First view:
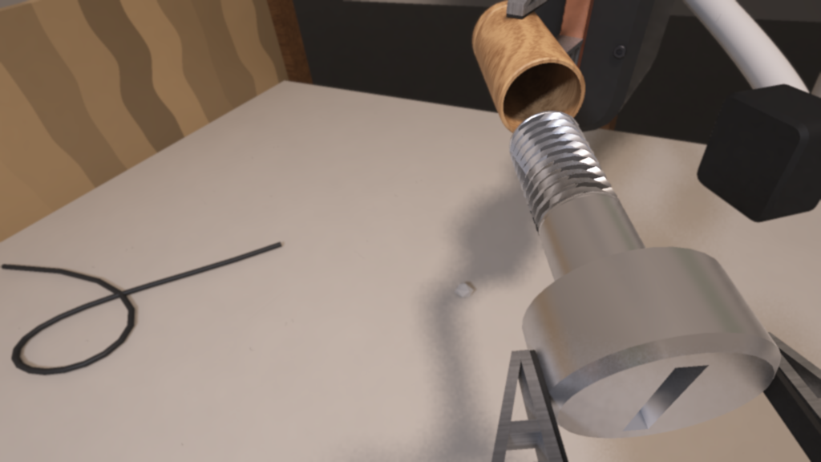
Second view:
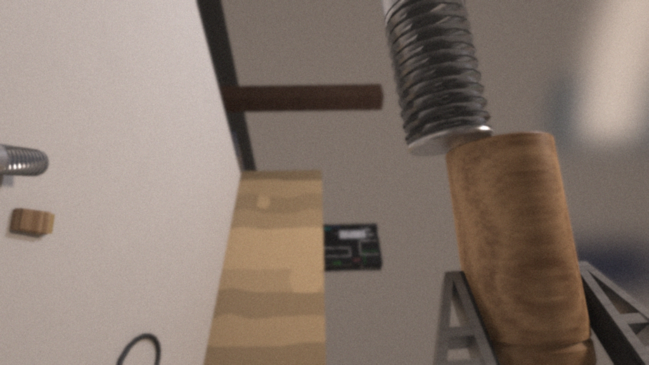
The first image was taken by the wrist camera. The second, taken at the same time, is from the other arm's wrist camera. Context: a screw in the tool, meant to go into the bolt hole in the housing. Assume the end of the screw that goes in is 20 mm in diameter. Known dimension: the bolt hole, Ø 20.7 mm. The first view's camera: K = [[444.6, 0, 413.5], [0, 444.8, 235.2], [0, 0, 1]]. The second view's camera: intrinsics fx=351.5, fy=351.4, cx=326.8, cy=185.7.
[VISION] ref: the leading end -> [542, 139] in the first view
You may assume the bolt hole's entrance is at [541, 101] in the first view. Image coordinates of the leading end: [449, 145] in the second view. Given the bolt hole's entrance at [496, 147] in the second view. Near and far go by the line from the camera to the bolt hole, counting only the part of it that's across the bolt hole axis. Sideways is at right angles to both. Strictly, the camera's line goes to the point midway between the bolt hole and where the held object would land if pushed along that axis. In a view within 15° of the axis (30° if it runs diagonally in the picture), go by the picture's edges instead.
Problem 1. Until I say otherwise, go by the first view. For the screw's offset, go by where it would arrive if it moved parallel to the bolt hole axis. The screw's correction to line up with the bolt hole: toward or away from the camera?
Toward
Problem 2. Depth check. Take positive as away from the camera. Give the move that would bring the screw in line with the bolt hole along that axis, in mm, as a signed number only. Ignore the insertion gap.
-11
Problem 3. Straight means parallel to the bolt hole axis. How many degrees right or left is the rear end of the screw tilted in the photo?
2° left.
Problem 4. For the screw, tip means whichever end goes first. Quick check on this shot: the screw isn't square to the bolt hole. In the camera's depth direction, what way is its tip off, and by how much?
Toward the camera, 3°
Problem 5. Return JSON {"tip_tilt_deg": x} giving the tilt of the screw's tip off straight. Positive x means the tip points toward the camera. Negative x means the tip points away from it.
{"tip_tilt_deg": 3}
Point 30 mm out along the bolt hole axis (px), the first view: [578, 166]
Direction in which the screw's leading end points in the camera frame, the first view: [-0.06, -0.73, 0.68]
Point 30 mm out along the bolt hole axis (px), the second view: [477, 32]
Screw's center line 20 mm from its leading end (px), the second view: [433, 66]
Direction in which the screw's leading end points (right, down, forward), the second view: [0.13, 0.98, -0.17]
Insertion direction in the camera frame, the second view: [0.08, 0.98, -0.17]
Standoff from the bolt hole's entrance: 1 mm
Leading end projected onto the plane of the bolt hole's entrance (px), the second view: [450, 148]
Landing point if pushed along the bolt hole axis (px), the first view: [541, 138]
